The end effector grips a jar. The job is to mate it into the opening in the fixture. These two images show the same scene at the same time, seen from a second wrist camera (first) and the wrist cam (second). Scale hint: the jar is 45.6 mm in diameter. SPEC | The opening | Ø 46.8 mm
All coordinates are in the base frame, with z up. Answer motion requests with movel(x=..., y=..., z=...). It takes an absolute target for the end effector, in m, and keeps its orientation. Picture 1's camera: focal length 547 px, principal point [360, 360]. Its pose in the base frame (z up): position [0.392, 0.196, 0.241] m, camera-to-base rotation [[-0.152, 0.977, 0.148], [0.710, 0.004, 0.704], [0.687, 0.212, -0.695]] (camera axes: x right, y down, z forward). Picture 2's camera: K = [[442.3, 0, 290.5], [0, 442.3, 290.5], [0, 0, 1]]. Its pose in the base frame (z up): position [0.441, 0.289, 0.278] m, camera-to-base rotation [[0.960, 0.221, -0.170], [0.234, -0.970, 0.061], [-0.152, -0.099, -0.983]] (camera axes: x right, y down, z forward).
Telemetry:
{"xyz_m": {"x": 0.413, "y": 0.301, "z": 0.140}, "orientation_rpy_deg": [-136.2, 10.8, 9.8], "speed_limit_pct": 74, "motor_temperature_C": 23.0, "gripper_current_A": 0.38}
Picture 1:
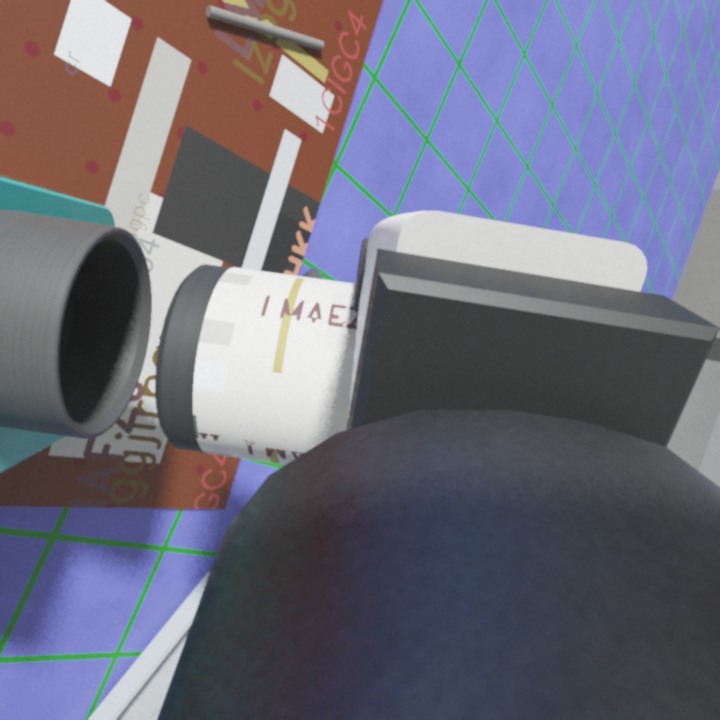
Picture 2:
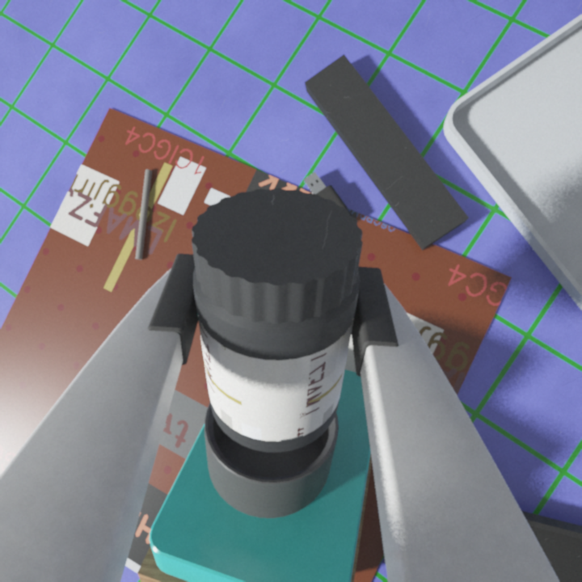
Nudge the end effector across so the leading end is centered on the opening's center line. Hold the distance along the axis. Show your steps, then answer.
Now at {"x": 0.413, "y": 0.301, "z": 0.140}
Move by {"x": -0.002, "y": 0.003, "z": -0.003}
x: 0.413 - 0.002 = 0.411
y: 0.301 + 0.003 = 0.304
z: 0.140 - 0.003 = 0.137
Final answer: movel(x=0.411, y=0.304, z=0.137)
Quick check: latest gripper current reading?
0.38 A
